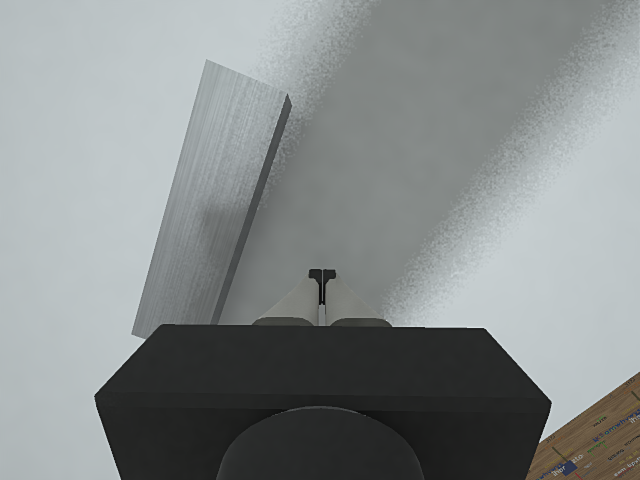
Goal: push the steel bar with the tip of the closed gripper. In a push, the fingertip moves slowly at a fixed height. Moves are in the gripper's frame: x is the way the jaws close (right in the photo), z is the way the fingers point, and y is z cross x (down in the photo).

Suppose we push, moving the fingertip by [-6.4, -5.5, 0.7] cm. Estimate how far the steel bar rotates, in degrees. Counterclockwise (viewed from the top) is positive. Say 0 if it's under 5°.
30
